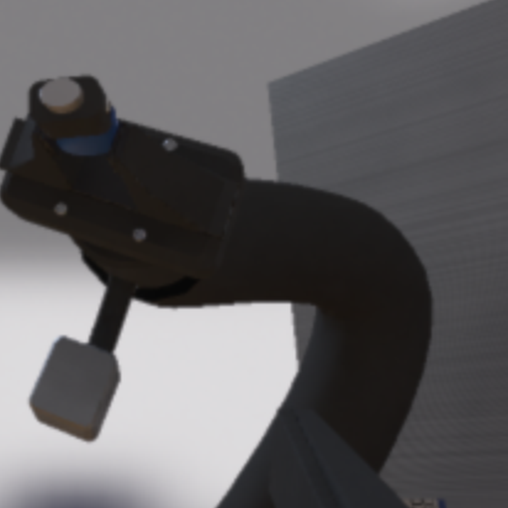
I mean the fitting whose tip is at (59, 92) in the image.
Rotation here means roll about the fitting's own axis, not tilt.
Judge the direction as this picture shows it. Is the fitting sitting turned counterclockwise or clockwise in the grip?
counterclockwise

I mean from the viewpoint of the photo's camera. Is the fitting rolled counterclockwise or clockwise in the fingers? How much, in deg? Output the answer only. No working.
22° counterclockwise

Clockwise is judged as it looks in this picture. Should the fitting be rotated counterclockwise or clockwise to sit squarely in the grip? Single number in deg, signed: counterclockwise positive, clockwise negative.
-22

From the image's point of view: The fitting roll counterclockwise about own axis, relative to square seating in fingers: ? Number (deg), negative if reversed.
22
